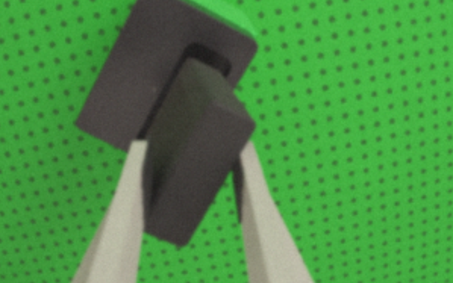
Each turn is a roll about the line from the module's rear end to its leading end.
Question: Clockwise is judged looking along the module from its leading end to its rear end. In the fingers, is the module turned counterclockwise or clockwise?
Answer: counterclockwise
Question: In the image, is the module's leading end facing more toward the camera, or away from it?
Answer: away
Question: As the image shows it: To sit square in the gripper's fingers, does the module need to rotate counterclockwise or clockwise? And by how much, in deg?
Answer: counterclockwise, 28 degrees
